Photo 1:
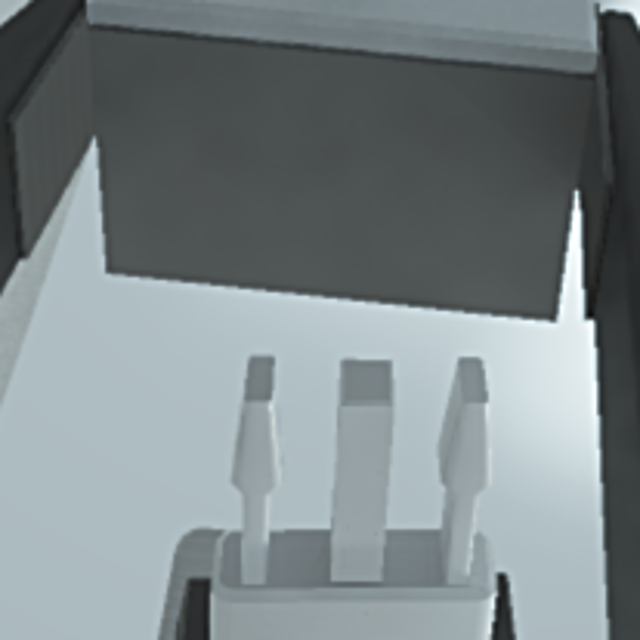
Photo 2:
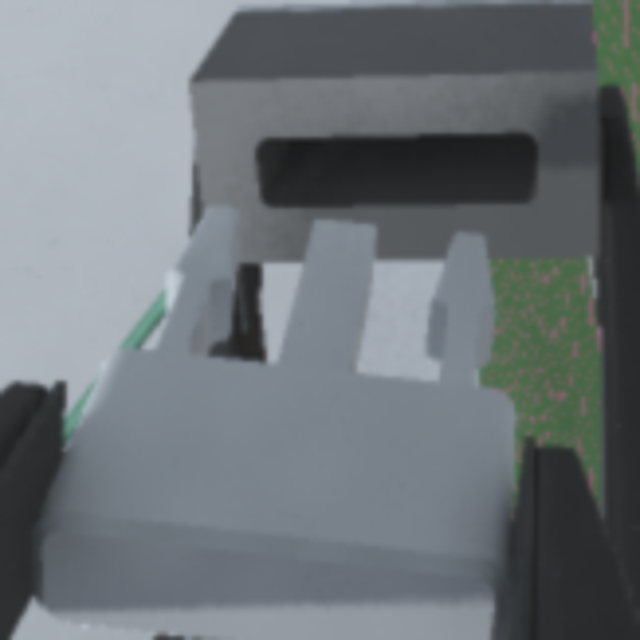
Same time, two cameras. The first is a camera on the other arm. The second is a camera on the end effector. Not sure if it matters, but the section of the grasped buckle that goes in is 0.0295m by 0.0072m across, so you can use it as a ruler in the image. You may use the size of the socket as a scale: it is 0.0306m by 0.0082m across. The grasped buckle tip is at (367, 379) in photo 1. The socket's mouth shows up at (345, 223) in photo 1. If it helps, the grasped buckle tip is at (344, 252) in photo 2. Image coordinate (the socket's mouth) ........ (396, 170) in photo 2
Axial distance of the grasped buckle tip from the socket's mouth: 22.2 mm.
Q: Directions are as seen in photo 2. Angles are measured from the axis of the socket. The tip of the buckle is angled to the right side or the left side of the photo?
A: It is angled to the left side.

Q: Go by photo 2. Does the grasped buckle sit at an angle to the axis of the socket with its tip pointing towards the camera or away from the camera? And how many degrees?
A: Towards, 5°

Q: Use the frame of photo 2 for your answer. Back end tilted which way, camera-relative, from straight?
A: Away from the camera.

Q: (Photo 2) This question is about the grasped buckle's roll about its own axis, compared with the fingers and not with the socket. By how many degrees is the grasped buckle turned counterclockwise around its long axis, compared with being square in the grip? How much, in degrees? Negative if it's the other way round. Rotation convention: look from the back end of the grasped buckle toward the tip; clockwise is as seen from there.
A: 0

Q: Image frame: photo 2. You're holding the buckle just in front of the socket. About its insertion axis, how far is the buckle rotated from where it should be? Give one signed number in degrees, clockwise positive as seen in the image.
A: +8°

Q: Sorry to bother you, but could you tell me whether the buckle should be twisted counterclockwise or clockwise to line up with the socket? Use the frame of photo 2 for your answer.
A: Counterclockwise

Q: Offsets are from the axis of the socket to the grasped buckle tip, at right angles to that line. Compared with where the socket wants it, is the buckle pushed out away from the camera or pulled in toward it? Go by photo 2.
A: Pushed out

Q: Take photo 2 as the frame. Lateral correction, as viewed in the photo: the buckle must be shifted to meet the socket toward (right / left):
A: Right

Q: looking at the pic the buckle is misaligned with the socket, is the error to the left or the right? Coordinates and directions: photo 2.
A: to the left
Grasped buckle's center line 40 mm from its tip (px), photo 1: (350, 632)
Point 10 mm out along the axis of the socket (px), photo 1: (342, 294)
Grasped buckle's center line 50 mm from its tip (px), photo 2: (267, 595)
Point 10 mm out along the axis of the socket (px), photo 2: (388, 205)
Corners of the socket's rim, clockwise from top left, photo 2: (253, 138), (537, 131), (538, 203), (260, 208)
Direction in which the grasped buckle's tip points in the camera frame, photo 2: [0.07, -0.49, 0.87]
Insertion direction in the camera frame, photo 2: [0.07, -0.40, 0.91]
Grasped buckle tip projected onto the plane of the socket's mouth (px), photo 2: (367, 171)
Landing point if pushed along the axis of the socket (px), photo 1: (376, 226)

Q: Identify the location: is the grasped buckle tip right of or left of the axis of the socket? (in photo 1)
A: Right

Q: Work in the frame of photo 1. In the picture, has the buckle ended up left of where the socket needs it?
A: No

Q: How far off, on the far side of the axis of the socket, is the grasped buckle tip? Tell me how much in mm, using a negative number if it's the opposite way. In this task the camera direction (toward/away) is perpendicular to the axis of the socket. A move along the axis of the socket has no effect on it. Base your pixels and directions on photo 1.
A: -0.3
